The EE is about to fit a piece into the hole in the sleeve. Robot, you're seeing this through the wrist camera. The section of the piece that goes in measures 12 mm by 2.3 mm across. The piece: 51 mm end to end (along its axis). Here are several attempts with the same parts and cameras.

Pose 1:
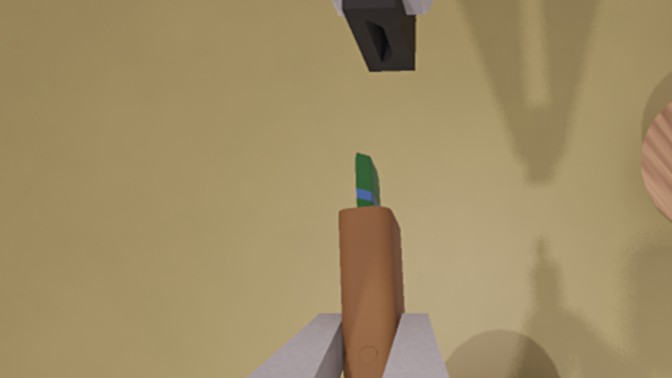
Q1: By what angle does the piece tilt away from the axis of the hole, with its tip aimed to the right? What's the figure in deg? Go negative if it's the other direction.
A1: -4

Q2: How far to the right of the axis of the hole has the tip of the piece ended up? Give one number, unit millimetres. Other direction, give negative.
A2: -1.4

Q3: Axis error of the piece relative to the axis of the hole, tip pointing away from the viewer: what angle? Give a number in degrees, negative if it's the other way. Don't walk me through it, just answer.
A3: -1

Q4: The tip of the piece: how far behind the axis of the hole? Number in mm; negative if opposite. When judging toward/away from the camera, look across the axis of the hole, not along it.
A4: +1.1

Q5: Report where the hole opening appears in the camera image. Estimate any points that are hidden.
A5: x=381, y=42

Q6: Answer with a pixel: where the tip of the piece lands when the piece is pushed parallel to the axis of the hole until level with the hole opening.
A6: x=372, y=44

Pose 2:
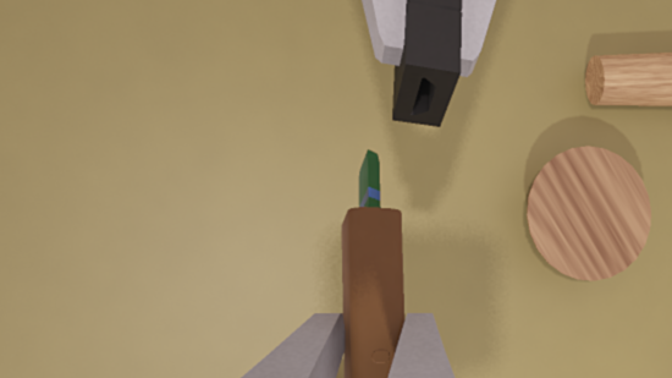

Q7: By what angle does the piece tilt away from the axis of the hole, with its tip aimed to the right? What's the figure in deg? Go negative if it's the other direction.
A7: -4

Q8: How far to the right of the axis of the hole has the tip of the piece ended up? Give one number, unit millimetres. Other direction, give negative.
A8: -8.7

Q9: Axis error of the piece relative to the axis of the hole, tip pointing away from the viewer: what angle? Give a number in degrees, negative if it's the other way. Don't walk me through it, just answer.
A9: -5

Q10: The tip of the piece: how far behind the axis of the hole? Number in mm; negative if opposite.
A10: +2.7

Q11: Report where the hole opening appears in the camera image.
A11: x=424, y=98

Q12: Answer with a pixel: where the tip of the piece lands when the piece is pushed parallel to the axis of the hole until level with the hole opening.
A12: x=372, y=101

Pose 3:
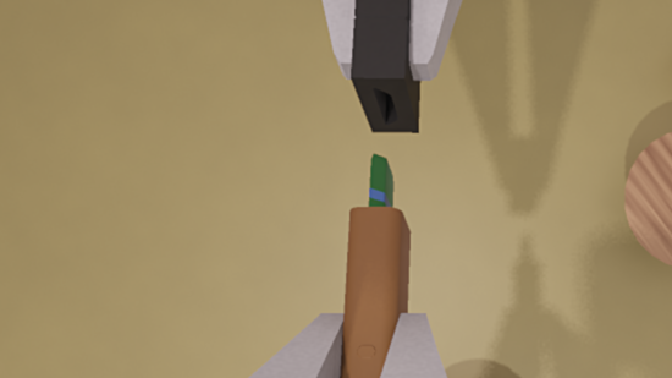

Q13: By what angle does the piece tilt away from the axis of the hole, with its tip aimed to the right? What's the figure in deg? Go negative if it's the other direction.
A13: 0

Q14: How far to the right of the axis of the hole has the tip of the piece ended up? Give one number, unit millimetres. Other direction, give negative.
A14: 0.0

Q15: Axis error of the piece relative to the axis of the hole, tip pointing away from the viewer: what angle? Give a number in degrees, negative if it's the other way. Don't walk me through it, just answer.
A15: 0

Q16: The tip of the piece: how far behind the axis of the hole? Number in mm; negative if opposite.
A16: 0.0

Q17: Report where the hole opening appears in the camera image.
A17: x=387, y=107

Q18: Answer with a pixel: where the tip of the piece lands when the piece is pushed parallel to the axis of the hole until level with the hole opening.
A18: x=387, y=107

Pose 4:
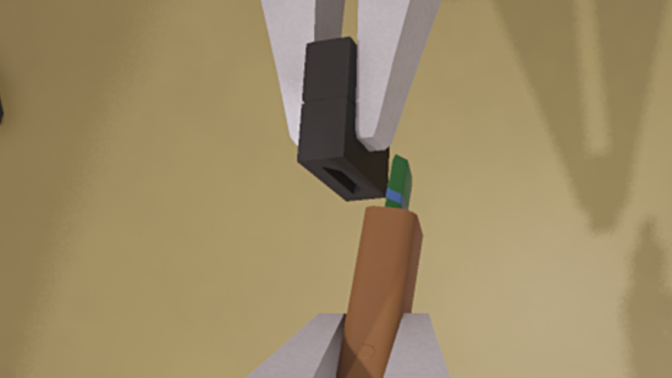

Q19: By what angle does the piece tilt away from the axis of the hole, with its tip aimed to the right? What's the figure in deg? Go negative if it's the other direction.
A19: +6

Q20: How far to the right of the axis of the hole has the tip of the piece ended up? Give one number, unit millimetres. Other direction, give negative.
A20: +10.3

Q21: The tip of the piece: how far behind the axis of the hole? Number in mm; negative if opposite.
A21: -11.2

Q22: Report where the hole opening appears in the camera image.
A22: x=344, y=180

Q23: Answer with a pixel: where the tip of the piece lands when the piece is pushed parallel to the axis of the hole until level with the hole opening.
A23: x=405, y=160

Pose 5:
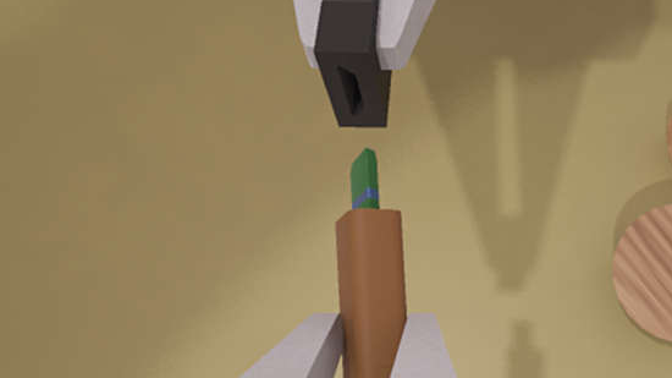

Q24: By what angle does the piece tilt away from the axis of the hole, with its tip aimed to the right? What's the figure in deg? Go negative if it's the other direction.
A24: -9

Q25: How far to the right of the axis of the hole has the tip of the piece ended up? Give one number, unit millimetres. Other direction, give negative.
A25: +3.0

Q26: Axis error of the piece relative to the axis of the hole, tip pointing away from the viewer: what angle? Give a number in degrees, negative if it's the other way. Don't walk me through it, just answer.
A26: -20

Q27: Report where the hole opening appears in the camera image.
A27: x=352, y=92

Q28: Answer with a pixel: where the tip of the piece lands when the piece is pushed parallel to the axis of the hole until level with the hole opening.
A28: x=370, y=92

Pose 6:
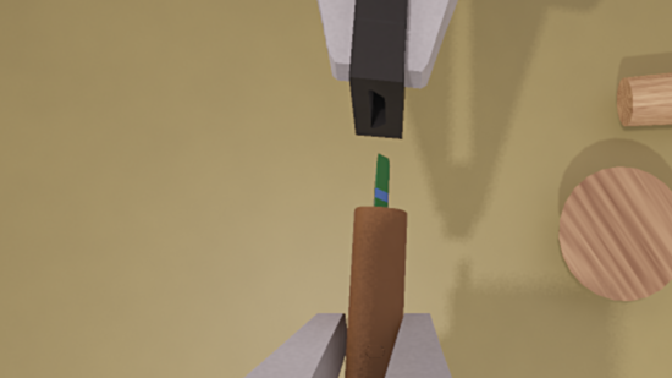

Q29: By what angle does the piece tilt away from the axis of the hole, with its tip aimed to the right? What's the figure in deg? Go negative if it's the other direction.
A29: -1

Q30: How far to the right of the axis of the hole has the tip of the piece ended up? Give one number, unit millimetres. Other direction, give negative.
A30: +1.5

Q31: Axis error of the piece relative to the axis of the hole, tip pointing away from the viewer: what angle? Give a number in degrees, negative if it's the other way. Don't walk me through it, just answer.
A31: -3

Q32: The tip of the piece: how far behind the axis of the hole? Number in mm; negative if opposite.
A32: -1.1

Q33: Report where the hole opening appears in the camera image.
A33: x=377, y=110

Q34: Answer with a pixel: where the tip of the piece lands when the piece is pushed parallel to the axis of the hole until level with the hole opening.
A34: x=386, y=108

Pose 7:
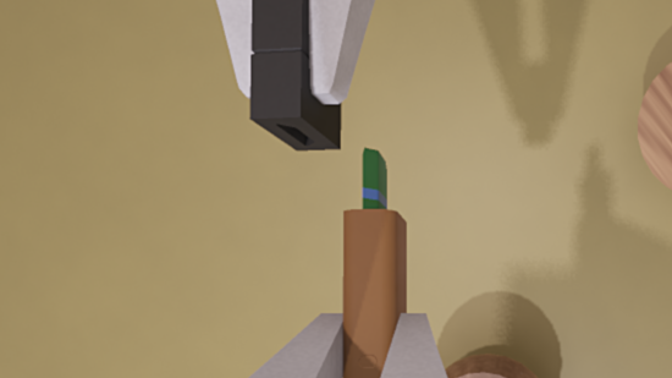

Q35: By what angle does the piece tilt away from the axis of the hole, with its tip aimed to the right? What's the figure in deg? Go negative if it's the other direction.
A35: -1

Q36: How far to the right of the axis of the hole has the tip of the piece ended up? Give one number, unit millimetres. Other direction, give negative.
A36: +13.0

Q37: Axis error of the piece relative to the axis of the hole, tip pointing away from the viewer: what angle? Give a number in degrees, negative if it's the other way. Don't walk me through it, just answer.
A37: -1

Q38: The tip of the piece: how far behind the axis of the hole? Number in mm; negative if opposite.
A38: -14.0

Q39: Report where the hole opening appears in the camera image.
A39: x=298, y=135

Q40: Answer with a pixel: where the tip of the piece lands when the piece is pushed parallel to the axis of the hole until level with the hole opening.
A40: x=376, y=115

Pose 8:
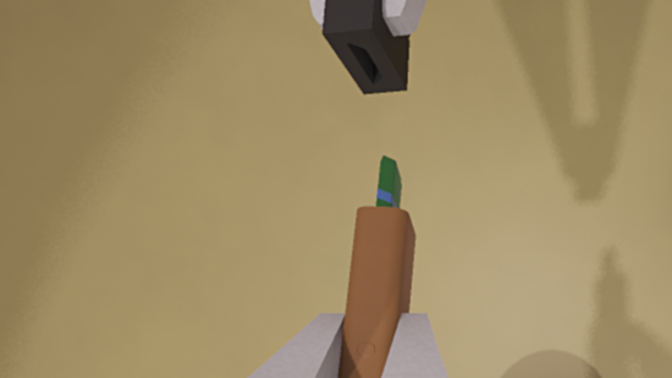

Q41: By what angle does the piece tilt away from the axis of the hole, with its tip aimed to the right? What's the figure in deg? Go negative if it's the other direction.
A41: +2

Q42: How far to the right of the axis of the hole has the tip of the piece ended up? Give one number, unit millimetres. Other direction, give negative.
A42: +5.6

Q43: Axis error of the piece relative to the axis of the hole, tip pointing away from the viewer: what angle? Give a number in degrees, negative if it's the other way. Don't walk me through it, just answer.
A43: 0

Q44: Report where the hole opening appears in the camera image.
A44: x=367, y=64

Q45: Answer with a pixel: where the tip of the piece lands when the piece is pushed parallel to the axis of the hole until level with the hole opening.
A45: x=398, y=67
